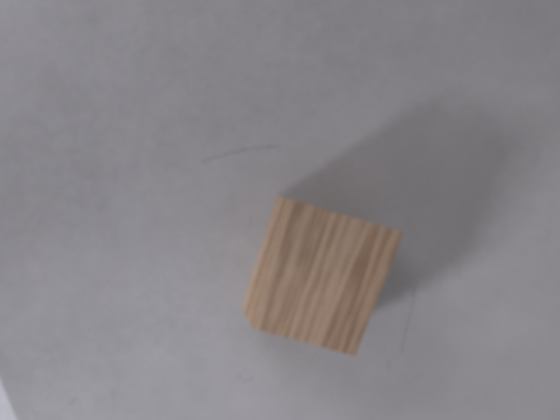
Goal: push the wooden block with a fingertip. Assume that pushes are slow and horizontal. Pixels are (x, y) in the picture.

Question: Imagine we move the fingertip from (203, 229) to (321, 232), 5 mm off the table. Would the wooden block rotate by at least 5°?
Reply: Yes.
